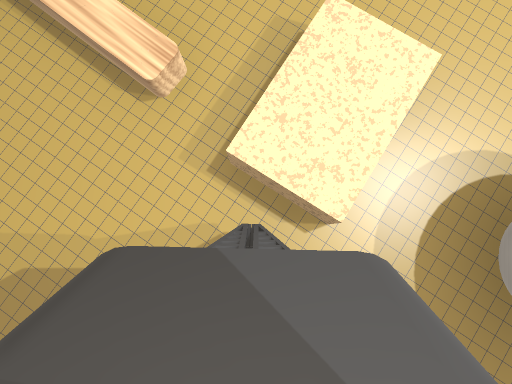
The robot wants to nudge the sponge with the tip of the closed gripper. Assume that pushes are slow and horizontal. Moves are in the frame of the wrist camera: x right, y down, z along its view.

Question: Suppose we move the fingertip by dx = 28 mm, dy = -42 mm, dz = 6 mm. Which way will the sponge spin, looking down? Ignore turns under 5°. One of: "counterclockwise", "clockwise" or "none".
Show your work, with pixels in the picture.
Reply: The push goes from (251, 238) to (303, 157).
In the picture, it goes mostly up.
The center of mass is at (329, 112). Projected to the push's height, it's at (332, 107).
The push's line passes through the center of mass.
Pushing up, through the center of mass, slides it with almost no turn.
Answer: none

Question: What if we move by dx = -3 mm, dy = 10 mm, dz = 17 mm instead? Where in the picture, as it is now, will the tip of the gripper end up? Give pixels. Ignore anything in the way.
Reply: (245, 251)
